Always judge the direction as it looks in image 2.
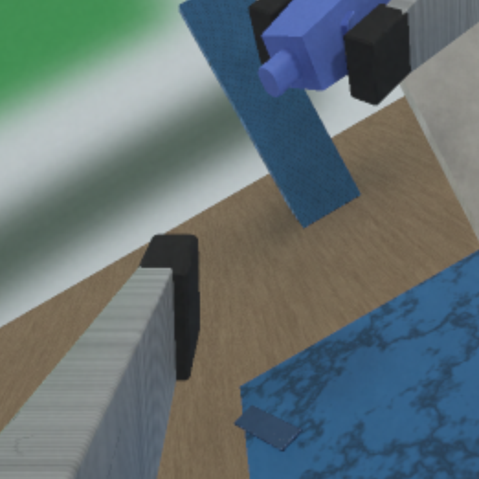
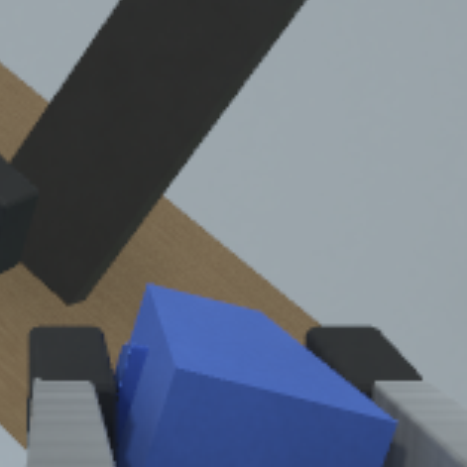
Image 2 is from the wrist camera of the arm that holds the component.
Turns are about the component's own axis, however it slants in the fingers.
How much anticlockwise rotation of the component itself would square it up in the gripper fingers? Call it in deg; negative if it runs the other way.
+14.9

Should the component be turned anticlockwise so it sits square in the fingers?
yes
